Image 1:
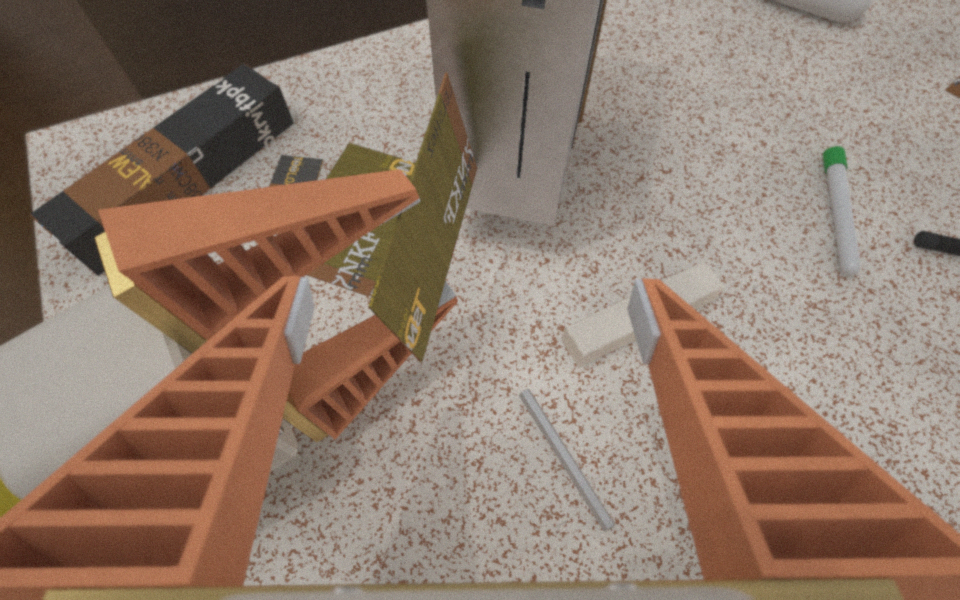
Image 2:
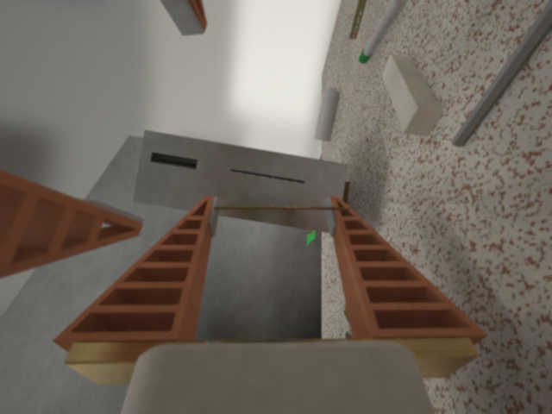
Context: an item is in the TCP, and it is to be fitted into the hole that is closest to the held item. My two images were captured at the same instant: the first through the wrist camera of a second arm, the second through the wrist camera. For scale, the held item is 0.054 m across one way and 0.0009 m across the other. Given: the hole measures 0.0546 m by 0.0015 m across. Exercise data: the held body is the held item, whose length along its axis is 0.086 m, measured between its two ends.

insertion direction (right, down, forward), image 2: [-0.04, 0.01, 1.00]
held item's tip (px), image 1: (463, 125)
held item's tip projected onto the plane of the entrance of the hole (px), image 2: (261, 206)
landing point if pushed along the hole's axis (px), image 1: (465, 119)
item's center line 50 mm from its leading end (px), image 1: (427, 241)
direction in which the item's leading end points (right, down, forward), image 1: [0.24, -0.91, 0.34]
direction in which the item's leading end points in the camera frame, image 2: [-0.15, -0.01, 0.99]

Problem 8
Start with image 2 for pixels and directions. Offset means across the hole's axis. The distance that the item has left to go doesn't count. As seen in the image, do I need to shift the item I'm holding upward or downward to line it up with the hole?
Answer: upward

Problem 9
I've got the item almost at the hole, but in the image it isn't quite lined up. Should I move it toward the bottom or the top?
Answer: top
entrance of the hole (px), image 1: (522, 131)

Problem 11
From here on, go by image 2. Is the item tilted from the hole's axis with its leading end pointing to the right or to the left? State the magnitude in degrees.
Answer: left, 7 degrees

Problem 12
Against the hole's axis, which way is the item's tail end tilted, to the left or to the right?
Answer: right
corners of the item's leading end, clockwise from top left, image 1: (446, 75), (448, 75), (477, 166), (474, 165)

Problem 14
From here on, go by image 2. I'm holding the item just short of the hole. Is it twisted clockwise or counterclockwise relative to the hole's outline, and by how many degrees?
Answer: Counterclockwise, 9 degrees.

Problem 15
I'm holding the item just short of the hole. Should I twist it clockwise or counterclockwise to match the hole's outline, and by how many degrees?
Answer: Clockwise, 9 degrees.

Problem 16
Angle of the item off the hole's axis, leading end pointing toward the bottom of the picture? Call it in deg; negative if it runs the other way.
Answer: -1
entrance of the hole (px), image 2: (268, 176)

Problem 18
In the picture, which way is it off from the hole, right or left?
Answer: left

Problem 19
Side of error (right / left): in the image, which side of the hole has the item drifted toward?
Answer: Left
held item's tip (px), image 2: (261, 206)

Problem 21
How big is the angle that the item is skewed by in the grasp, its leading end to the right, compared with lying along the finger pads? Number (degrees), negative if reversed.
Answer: -7
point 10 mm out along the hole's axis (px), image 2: (268, 174)
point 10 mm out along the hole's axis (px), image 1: (516, 151)
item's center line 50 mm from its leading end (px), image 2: (271, 207)

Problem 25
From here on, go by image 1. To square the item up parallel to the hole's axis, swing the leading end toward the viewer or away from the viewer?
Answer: away

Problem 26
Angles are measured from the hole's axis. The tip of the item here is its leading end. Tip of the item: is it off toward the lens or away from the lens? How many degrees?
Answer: Toward the lens, 7°
